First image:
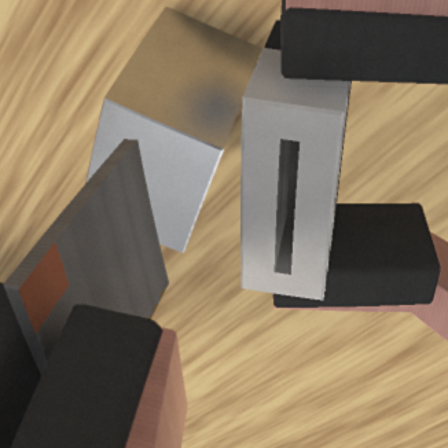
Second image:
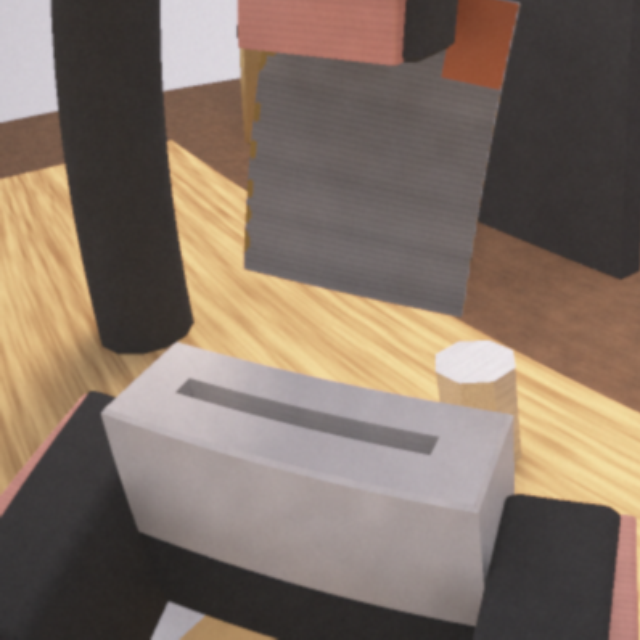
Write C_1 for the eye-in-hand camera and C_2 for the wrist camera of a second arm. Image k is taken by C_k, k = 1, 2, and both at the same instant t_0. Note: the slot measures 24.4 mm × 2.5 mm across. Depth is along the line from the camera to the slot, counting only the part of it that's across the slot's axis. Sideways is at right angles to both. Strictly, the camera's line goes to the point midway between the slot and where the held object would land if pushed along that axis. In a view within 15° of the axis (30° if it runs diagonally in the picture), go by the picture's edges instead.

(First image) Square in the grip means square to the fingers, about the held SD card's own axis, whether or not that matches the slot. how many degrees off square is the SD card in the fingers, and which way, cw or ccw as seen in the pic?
9° ccw
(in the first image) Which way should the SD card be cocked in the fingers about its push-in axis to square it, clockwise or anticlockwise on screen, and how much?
clockwise, 9°
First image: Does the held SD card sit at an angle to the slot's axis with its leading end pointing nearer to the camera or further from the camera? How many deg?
6° further
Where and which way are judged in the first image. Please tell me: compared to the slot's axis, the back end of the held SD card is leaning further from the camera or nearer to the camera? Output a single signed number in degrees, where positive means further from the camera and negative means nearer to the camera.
-6
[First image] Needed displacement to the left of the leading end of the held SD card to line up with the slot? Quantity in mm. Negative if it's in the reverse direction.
-18.0
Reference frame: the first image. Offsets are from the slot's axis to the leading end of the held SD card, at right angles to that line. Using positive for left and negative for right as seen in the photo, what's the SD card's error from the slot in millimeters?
+18.0 mm
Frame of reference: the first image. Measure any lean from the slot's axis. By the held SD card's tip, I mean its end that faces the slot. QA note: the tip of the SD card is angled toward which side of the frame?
Right
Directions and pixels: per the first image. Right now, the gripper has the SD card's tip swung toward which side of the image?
Right
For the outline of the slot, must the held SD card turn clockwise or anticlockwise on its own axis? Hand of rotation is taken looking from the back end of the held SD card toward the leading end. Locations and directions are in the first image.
clockwise
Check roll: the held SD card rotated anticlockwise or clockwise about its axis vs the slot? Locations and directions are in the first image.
anticlockwise
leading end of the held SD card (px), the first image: (147, 214)
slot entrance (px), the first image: (285, 212)
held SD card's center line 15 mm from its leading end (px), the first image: (105, 279)
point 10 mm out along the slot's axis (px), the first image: (273, 263)
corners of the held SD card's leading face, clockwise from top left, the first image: (124, 138), (138, 138), (169, 282), (156, 280)
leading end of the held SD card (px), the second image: (351, 291)
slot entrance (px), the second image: (299, 416)
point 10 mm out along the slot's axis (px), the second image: (284, 309)
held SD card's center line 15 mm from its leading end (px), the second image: (366, 151)
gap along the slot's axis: 1.7 mm
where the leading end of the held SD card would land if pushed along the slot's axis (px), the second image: (352, 305)
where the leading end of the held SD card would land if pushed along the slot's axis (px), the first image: (150, 207)
